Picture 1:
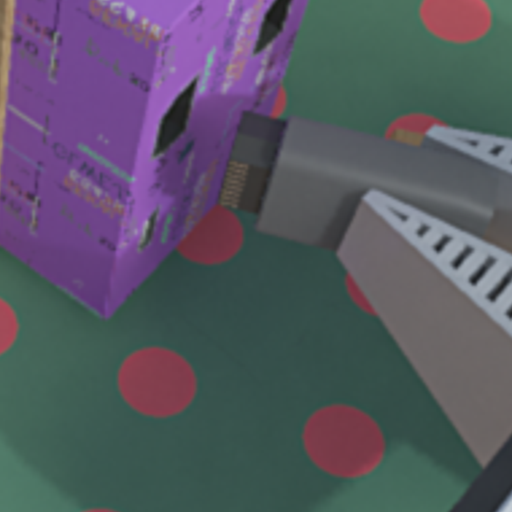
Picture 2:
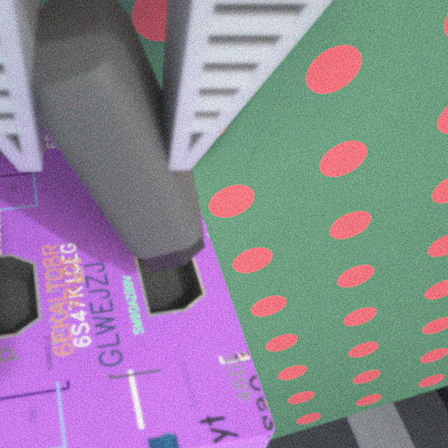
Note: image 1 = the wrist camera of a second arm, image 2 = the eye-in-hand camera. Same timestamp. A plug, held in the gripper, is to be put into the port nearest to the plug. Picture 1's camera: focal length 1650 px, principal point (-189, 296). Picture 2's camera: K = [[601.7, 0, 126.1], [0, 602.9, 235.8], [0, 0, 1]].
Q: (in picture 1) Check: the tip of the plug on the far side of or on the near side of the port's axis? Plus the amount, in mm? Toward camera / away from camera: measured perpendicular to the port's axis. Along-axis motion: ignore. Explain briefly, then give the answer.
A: Picture 1: tip at (228, 161), port at (174, 120)
Picture 2: tip at (174, 227), port at (168, 271)
Let g be the gap along the axis, d the offset away from picture 1's camera, and s the offset downward in picture 1
s ≈ 1.0 mm
In picture 1 it looks 13.1 mm out along the axis: 0.97 g + 0.26 d = 13.1
In picture 2 it looks 0.3 mm across the axis (right is positive): -0.78 d + 0.62 s = 0.3
Solving: g = 13.4 mm, d = 0.4 mm
Answer: Far side, 0.4 mm
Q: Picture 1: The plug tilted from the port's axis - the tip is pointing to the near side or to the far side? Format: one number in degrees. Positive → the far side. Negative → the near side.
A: -12
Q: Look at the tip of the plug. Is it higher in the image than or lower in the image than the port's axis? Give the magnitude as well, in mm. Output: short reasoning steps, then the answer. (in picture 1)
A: Tip at (228, 161), port at (174, 120)
Gap along the axis ≈ 13.5 mm
Pushed straight in, it lands at (171, 124)
Its miss has a component of 4.9 px toward the bottom of the picture
Scale that way ≈ 5.17 px/mm
Offset = 4.9 / 5.17 = 0.9 mm
Answer: Lower, 0.9 mm
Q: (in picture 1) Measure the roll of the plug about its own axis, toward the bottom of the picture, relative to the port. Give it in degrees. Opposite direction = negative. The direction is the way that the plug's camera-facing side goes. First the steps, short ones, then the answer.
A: Across its tip, its midline runs from (222, 181) to (233, 142)
Matched to the port, that would run from (221, 184) to (234, 140)
So it's rolled about 8° toward the top of the picture
Answer: -8
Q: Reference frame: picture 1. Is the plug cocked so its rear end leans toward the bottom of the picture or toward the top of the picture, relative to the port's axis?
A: Up
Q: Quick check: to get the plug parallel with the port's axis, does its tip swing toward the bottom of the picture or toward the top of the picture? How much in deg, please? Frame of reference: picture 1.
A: Up, 19°
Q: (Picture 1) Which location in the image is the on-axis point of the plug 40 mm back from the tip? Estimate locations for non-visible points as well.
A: (437, 215)
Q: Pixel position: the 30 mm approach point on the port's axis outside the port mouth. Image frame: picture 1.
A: (301, 204)
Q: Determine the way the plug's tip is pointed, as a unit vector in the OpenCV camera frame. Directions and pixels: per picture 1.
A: [-0.93, -0.27, 0.23]
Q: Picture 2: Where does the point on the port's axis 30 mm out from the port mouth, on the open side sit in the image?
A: (179, 169)
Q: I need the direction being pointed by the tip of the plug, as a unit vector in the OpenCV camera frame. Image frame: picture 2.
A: [0.36, 0.53, 0.77]
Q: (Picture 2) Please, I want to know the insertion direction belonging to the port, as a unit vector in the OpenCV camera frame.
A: [-0.01, 0.64, 0.77]
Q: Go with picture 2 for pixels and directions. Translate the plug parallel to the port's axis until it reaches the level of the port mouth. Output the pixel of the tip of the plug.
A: (170, 268)
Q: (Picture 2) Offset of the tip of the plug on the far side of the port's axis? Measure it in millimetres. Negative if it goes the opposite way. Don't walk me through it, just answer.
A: +1.0
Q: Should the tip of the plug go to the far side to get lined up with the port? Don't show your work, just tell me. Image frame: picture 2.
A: No
